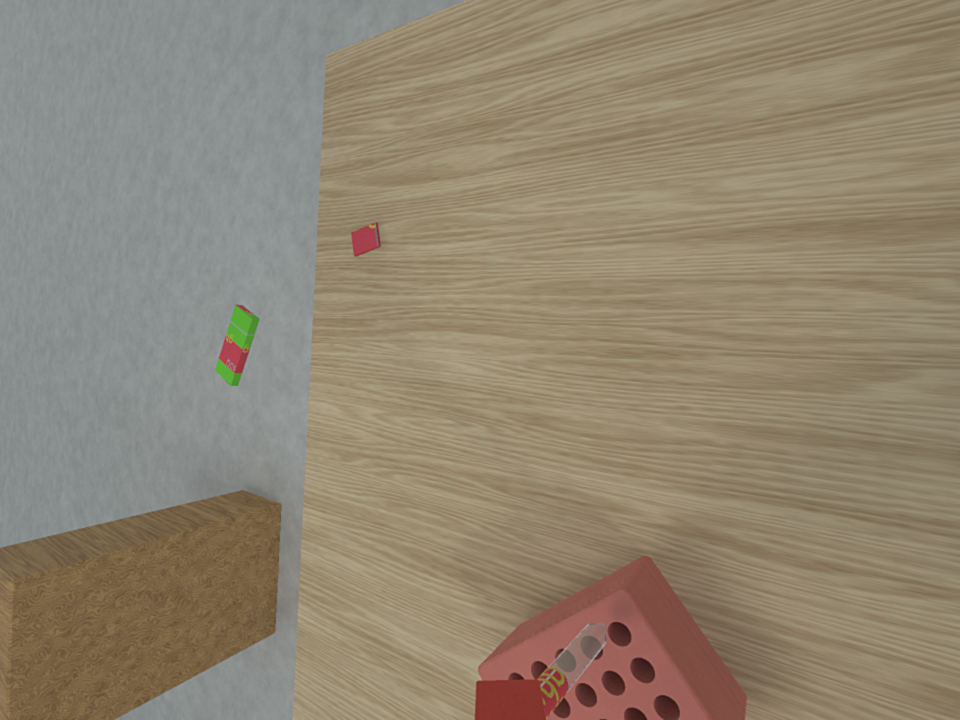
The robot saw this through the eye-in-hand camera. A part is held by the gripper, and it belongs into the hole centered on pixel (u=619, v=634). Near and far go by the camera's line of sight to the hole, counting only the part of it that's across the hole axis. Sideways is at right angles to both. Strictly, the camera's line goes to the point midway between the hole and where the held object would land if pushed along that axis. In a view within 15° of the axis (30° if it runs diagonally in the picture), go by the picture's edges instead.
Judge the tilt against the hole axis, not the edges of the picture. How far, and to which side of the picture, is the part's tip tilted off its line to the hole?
4° to the right
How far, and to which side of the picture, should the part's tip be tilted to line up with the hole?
4° to the left
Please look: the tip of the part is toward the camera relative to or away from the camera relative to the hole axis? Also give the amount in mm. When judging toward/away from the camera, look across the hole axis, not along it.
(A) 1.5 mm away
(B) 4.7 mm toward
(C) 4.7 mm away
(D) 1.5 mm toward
D
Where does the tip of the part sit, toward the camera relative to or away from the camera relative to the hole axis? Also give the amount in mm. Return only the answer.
toward, 1.5 mm
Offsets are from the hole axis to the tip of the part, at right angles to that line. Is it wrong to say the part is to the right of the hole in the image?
Yes
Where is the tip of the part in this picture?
[602, 626]
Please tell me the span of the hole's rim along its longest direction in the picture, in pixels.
28 px
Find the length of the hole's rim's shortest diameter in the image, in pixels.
21 px
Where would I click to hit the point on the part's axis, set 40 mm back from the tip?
[557, 680]
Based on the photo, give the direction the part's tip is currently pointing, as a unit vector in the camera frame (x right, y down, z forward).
[0.58, 0.01, 0.81]
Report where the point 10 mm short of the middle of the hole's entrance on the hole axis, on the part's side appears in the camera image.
[612, 646]
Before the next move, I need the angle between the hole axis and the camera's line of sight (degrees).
32°
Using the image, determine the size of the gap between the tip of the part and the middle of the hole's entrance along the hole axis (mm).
5.6 mm
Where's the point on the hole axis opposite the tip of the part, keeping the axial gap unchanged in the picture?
[615, 641]
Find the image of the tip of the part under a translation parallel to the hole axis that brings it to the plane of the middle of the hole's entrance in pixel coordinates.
[607, 619]
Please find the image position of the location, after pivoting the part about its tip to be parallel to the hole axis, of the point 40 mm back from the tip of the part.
[565, 684]
